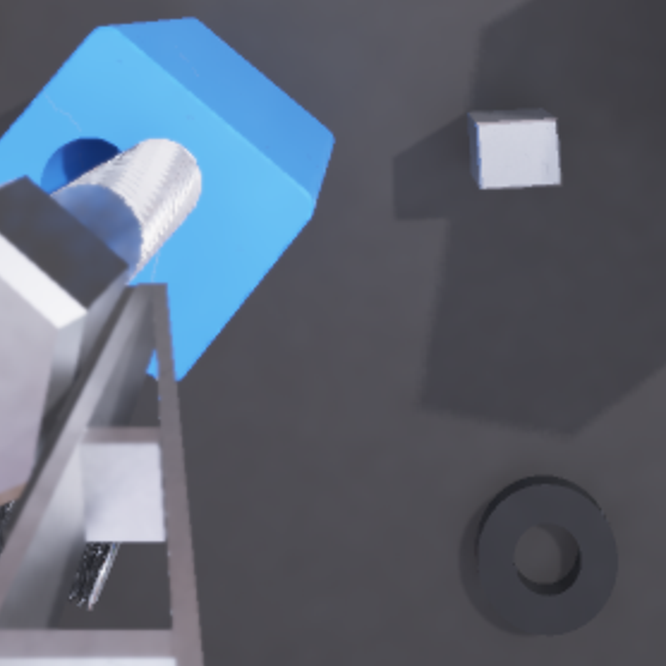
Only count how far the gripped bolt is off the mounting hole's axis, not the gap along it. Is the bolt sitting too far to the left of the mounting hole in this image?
No

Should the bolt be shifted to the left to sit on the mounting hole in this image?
Yes

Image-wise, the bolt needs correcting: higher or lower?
Lower

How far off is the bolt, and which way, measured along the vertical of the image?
0.7 mm toward the top

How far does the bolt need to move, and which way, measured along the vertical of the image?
0.7 mm toward the bottom
